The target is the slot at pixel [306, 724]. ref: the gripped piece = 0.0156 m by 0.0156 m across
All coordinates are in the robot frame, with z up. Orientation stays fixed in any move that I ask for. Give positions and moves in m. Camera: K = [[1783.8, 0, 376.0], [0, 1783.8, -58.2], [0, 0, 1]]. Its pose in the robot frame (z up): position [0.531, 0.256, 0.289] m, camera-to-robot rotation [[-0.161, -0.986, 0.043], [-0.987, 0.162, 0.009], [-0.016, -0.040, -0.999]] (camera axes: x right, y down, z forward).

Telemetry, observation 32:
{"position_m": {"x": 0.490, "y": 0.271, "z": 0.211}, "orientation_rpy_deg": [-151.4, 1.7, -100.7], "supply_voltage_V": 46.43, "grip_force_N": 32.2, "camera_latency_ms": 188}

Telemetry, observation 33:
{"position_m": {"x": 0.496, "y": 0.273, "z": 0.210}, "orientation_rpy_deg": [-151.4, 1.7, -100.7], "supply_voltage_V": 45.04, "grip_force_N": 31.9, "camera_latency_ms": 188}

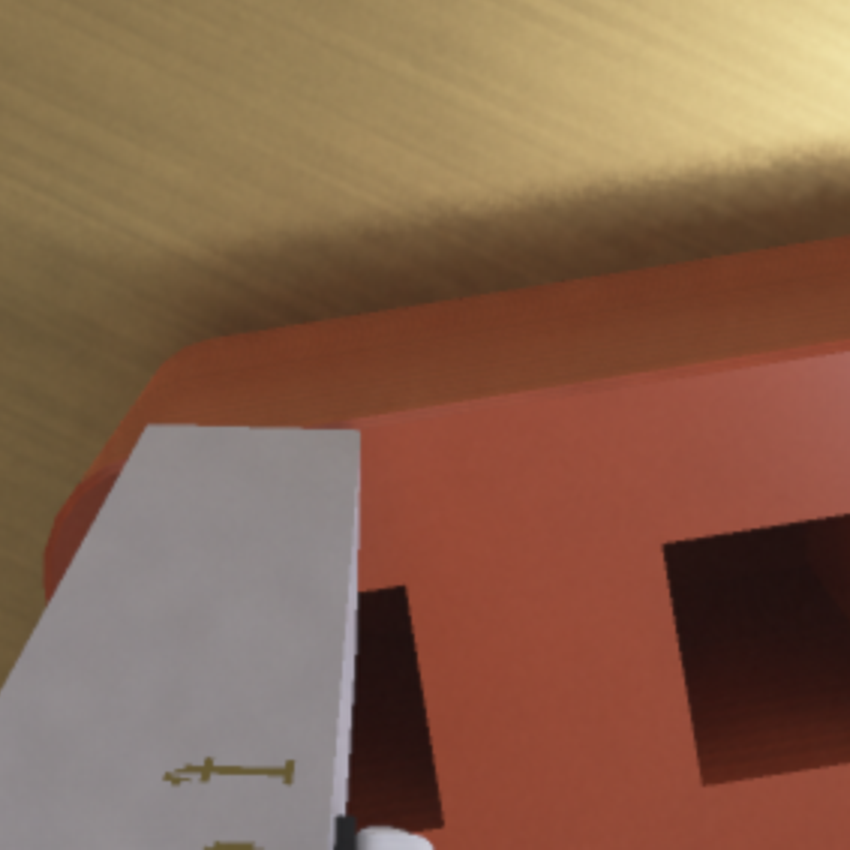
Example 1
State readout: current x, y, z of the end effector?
{"x": 0.496, "y": 0.273, "z": 0.210}

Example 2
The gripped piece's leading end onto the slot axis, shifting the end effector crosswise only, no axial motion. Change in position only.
{"x": -0.014, "y": -0.002, "z": 0.000}
